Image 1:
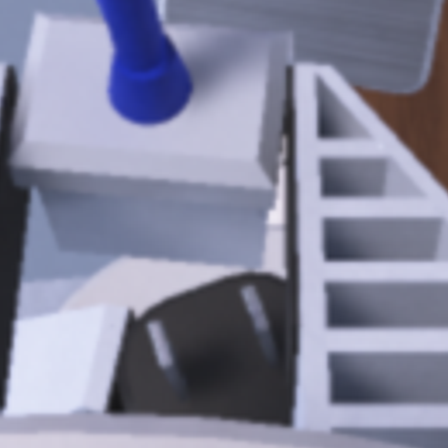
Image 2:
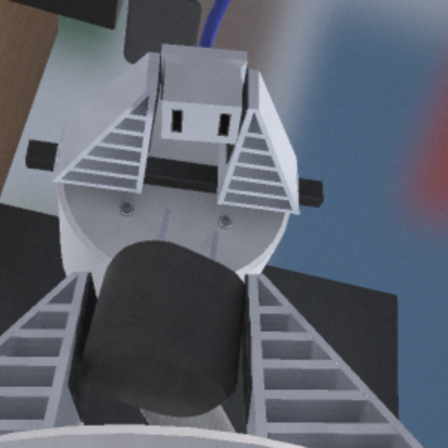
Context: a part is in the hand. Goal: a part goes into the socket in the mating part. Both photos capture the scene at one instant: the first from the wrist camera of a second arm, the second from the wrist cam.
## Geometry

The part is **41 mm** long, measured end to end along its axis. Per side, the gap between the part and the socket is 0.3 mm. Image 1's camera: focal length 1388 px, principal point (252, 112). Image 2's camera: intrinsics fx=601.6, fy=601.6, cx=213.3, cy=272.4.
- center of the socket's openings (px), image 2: (200, 123)
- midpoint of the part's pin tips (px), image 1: (207, 325)
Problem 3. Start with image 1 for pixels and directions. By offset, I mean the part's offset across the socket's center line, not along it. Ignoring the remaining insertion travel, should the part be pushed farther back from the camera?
Yes.
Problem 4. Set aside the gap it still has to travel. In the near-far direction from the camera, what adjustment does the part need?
Move it farther from the camera.
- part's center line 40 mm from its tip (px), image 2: (157, 381)
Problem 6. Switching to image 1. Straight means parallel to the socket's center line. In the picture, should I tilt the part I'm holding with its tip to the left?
No
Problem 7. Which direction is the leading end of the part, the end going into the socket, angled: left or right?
left
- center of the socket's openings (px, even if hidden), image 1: (169, 202)
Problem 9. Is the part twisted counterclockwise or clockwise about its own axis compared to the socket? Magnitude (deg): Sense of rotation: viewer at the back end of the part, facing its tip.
clockwise, 25 deg
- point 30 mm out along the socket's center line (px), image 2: (197, 207)
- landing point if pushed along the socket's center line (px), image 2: (191, 122)
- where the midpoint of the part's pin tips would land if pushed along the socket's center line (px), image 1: (191, 205)
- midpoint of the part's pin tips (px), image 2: (186, 225)
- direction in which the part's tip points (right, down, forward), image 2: [0.11, -0.80, 0.59]
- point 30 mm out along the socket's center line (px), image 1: (186, 306)
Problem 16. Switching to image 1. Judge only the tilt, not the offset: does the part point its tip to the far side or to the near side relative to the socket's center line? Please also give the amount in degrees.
far side, 1 deg
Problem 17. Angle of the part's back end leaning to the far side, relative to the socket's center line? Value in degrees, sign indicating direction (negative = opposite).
-1
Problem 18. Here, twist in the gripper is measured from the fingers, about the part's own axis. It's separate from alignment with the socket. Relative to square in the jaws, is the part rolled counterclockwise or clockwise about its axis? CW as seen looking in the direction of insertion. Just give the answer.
clockwise
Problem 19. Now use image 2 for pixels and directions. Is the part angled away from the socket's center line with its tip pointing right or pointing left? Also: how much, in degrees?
right, 6 deg
